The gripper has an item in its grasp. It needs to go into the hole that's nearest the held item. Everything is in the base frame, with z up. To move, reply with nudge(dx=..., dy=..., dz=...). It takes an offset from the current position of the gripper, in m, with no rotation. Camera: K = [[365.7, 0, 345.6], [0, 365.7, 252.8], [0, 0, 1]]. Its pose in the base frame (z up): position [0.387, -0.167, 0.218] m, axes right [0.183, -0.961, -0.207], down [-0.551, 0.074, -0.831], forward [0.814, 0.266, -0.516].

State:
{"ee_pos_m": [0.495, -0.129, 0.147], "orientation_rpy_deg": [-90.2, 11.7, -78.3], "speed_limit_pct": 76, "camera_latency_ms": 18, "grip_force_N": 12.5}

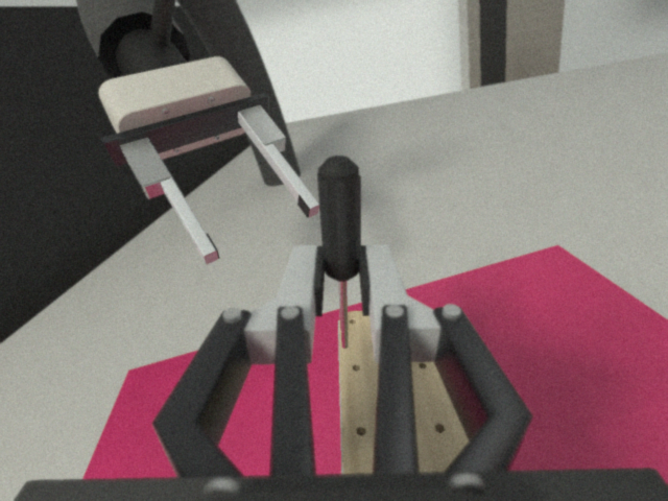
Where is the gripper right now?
[0.495, -0.129, 0.147]

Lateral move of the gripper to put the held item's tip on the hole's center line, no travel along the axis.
nudge(dx=0.001, dy=-0.005, dz=-0.001)
